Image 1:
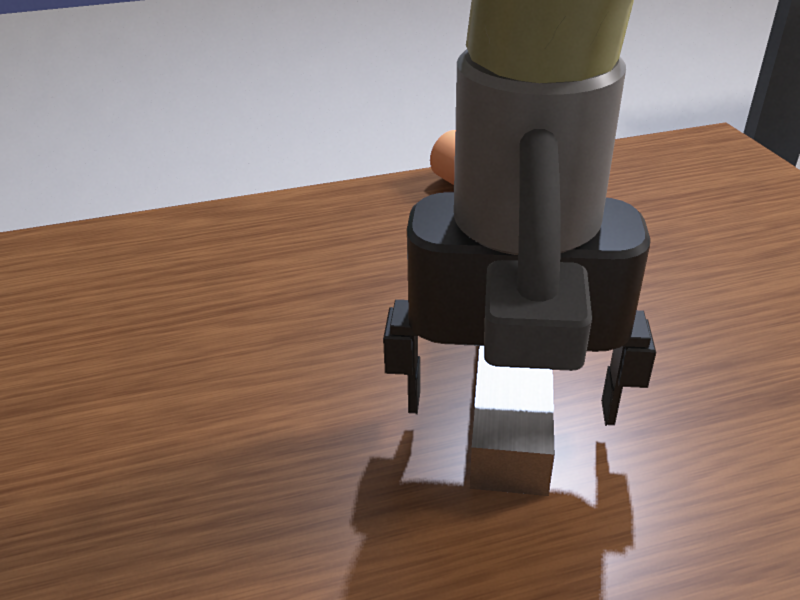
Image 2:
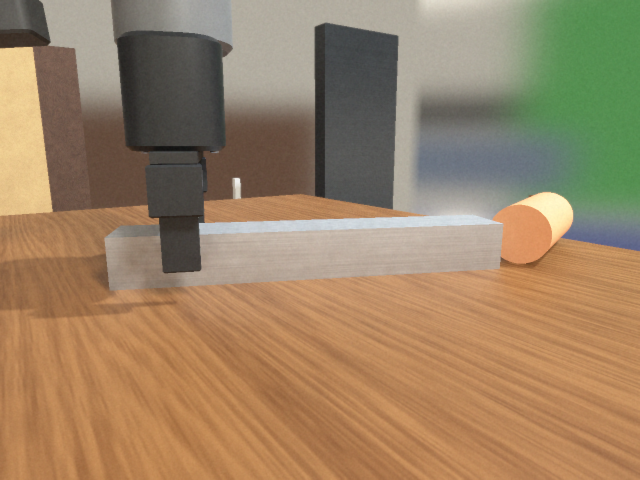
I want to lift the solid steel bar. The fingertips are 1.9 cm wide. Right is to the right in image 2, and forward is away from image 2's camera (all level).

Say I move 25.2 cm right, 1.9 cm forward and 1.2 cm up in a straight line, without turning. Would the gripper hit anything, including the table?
Yes
